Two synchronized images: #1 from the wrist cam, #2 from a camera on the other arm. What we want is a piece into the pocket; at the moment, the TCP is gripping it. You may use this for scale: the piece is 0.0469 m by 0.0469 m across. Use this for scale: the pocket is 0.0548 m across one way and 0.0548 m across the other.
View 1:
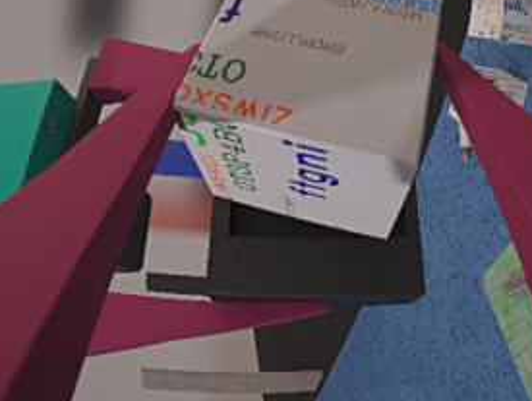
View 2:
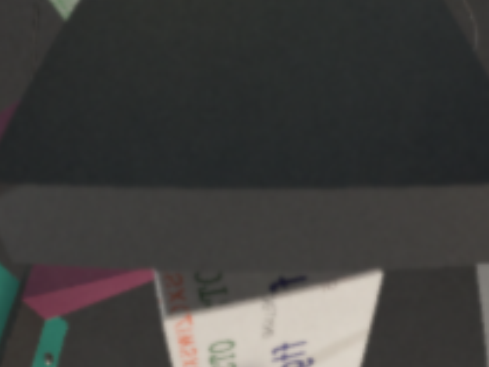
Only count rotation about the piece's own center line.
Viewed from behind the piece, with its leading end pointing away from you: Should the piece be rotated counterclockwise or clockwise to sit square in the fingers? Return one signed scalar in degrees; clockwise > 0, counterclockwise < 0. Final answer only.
-15

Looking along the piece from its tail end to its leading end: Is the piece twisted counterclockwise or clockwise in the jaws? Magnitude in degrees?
clockwise, 15°

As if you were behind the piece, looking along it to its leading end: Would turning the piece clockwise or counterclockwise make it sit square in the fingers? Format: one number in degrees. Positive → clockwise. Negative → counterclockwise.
-15

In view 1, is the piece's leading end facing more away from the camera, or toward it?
away

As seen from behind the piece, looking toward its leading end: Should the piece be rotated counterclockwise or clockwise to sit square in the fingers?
counterclockwise
